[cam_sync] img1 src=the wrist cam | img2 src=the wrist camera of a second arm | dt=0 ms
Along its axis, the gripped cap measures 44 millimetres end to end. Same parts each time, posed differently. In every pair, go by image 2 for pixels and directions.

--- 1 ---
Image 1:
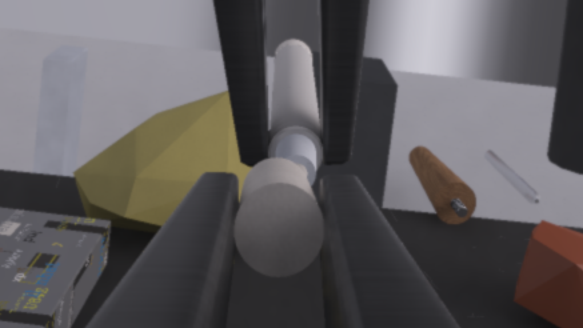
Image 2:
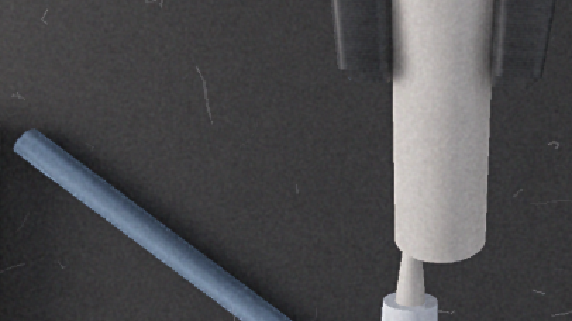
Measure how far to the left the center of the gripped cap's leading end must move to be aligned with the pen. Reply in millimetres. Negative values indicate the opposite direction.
4.6
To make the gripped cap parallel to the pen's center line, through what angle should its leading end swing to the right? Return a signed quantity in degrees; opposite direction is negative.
-2
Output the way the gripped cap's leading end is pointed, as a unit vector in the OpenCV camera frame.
[-0.01, 0.90, 0.43]

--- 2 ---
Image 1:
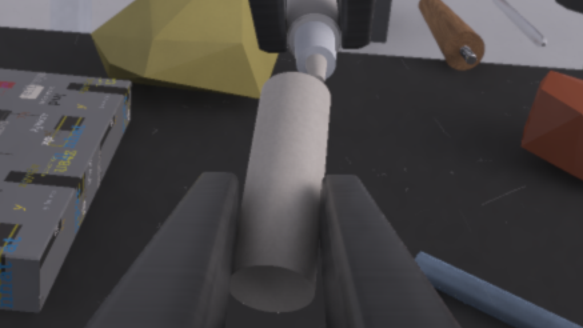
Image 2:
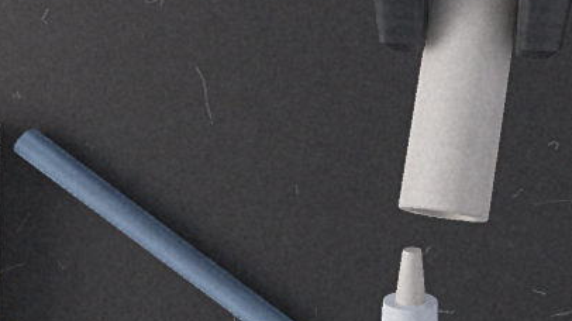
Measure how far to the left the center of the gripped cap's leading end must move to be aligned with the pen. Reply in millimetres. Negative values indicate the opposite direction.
4.8
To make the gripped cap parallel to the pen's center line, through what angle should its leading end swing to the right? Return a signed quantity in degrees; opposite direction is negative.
7
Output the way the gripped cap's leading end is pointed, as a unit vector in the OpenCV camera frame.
[-0.15, 0.98, -0.15]

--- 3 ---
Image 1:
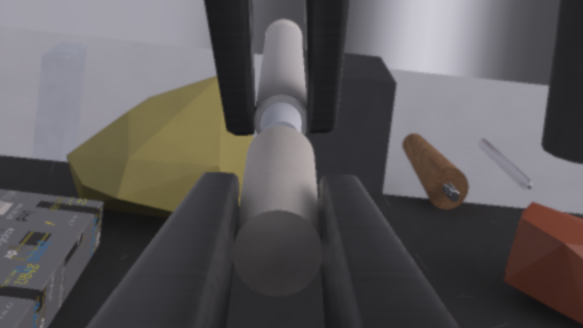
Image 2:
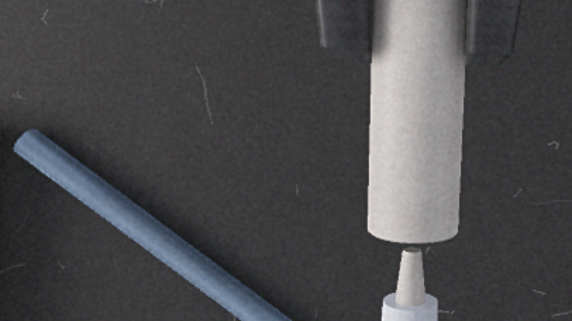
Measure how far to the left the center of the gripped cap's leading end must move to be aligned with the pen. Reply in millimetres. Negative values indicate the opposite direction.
0.0
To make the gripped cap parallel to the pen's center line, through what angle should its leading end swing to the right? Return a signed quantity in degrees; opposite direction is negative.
0
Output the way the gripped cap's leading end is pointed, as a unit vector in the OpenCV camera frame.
[-0.04, 0.98, 0.19]

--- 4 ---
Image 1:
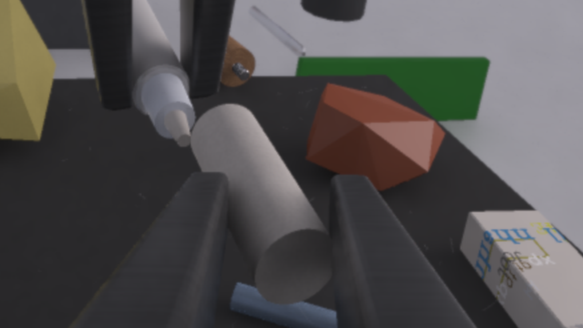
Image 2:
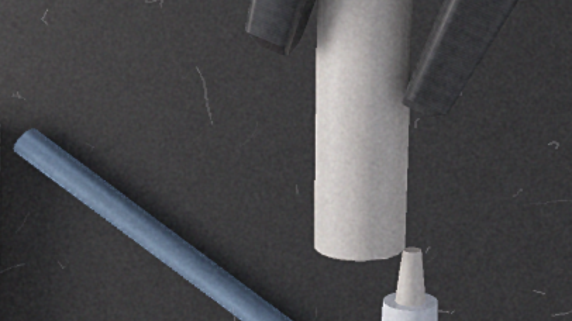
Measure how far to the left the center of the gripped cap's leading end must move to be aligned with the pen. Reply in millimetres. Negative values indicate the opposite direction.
-8.6
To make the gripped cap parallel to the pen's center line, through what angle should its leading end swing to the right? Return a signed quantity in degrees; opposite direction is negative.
0
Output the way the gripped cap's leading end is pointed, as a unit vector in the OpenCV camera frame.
[-0.04, 0.98, 0.19]

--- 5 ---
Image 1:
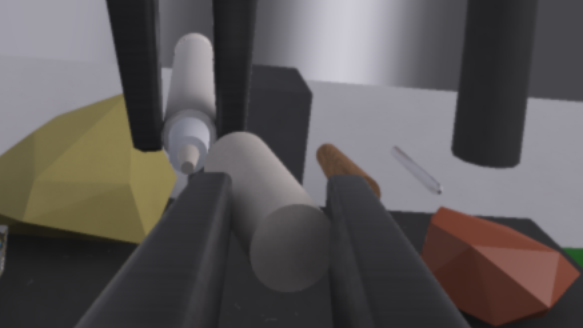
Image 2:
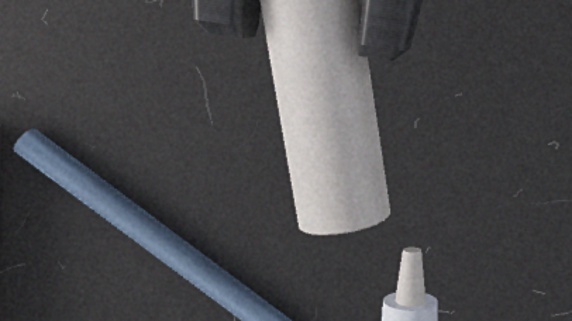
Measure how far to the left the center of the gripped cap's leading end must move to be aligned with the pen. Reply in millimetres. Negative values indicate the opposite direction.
-11.0
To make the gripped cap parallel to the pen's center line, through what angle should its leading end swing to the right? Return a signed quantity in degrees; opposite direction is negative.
-10
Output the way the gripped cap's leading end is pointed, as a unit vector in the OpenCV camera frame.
[0.13, 0.97, 0.21]

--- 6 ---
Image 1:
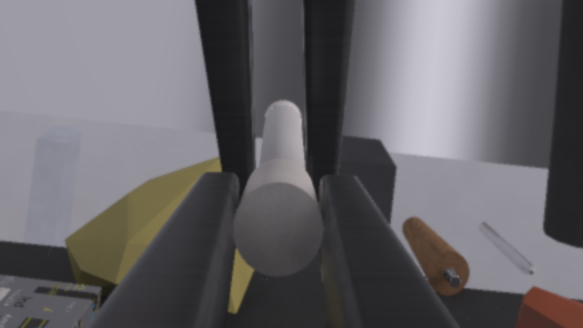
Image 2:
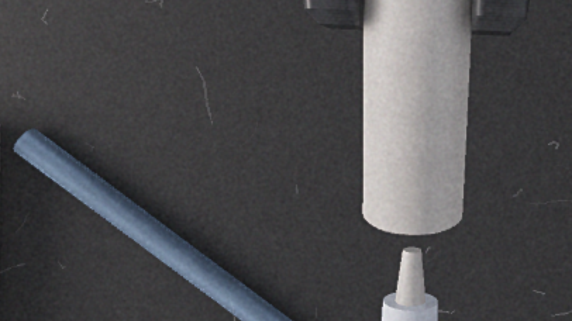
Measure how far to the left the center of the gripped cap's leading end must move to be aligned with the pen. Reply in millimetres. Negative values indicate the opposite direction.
-0.1
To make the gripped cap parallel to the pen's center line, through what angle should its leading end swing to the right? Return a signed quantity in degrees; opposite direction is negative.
0
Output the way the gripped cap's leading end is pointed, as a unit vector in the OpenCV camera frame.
[-0.04, 0.94, 0.35]
